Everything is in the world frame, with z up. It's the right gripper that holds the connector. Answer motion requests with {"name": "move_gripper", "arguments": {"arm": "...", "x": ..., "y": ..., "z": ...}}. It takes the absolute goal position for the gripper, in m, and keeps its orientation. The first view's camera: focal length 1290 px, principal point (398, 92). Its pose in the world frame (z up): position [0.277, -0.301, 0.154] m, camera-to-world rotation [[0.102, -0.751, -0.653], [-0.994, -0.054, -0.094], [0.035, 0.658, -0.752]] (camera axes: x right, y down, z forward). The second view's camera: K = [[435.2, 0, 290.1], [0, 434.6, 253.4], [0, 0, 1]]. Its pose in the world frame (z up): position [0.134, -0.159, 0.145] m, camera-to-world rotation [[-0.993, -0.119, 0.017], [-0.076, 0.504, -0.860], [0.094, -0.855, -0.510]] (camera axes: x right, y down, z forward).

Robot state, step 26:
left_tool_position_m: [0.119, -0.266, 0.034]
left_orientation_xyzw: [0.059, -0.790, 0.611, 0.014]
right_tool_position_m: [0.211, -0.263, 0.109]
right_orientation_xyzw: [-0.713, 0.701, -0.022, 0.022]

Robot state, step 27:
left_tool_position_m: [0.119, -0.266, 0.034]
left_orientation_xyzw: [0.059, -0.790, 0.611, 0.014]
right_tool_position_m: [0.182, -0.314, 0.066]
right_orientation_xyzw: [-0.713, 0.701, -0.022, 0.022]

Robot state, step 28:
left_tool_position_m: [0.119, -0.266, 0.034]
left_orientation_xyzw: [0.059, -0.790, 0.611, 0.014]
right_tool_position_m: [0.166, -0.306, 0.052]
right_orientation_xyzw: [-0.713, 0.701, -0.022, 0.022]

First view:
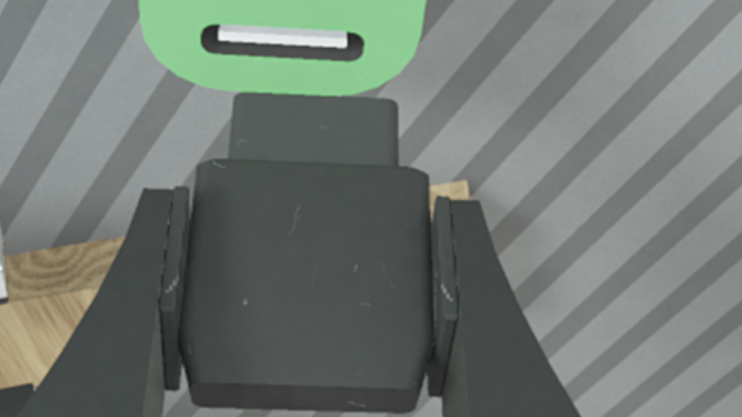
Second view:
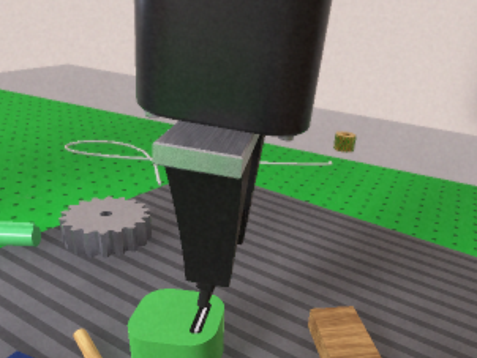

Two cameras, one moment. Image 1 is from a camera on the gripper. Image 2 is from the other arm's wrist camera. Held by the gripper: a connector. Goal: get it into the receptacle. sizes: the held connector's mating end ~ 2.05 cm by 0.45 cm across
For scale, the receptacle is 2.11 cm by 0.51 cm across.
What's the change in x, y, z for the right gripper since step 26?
[-0.045, -0.043, -0.057]
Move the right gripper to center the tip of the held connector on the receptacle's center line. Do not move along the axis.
{"name": "move_gripper", "arguments": {"arm": "right", "x": 0.168, "y": -0.301, "z": 0.052}}
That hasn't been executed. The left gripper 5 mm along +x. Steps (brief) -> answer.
Now at [0.119, -0.266, 0.034]
Move by [0.005, 0.000, 0.000]
x: 0.119 + 0.005 = 0.124
y: -0.266 + 0.000 = -0.266
z: 0.034 + 0.000 = 0.034
Answer: {"name": "move_gripper", "arguments": {"arm": "left", "x": 0.124, "y": -0.266, "z": 0.034}}
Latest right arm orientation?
[-0.713, 0.701, -0.022, 0.022]
